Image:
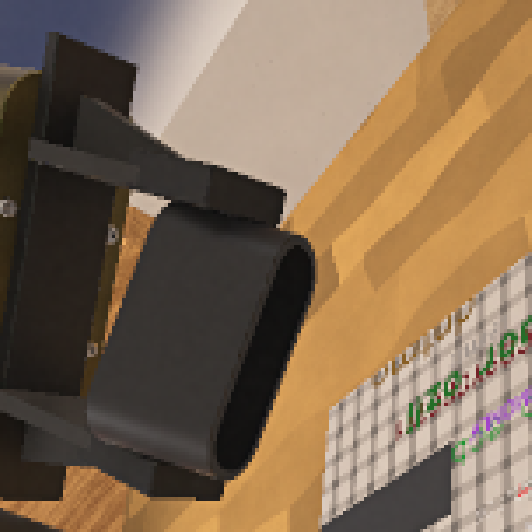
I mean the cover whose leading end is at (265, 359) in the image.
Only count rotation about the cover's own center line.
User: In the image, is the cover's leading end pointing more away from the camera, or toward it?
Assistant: toward
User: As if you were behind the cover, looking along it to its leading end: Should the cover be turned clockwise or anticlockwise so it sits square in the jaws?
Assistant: clockwise
